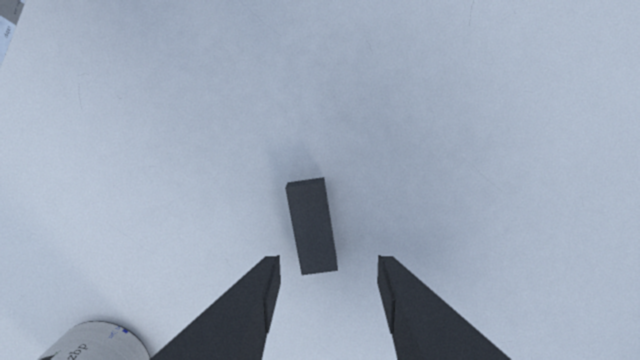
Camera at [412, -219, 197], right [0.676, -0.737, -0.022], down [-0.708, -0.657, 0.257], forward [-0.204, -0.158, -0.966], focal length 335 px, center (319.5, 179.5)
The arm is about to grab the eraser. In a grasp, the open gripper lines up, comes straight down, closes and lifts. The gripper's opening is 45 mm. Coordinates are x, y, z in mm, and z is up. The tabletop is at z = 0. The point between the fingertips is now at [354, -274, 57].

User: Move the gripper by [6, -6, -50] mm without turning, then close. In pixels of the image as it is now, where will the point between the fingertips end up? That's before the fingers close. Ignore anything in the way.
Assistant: [342, 226]

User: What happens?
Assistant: A finger hits the eraser on the way in.

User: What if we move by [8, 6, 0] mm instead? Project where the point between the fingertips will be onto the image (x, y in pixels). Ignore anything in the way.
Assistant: [330, 249]

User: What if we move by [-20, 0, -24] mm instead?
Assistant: [304, 270]

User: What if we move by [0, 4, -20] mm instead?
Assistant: [322, 244]

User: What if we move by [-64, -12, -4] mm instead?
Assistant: [262, 358]

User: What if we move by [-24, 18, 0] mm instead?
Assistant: [266, 278]

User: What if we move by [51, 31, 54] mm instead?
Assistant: [376, 174]

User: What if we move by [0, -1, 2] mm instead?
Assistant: [330, 271]
